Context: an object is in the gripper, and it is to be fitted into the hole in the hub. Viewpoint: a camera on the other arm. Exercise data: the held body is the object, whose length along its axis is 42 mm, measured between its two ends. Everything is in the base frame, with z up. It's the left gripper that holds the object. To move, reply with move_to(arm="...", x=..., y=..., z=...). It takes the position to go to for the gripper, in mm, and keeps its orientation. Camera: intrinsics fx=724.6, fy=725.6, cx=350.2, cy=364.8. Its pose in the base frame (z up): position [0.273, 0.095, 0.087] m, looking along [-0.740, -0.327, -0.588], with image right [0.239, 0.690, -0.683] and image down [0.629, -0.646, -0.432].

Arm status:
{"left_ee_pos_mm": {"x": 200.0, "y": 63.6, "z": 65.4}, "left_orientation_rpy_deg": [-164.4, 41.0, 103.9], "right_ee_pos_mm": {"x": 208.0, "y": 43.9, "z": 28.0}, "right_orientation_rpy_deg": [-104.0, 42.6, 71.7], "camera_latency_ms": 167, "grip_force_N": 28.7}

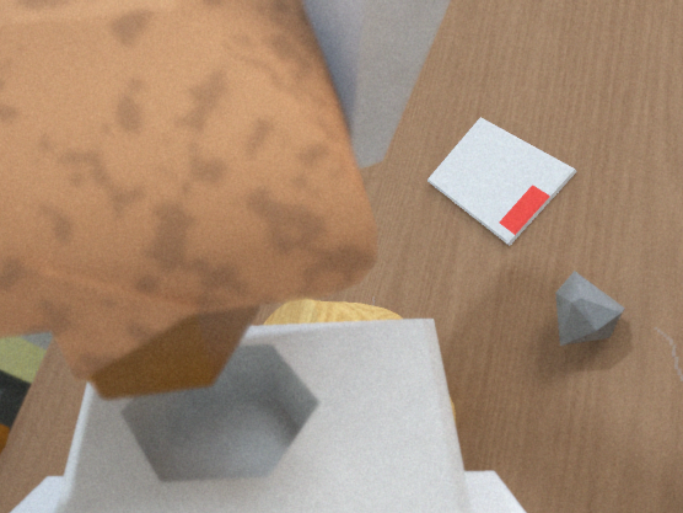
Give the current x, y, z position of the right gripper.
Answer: {"x": 208.0, "y": 43.9, "z": 28.0}

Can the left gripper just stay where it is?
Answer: move_to(arm="left", x=200.0, y=63.6, z=65.4)

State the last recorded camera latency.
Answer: 167 ms
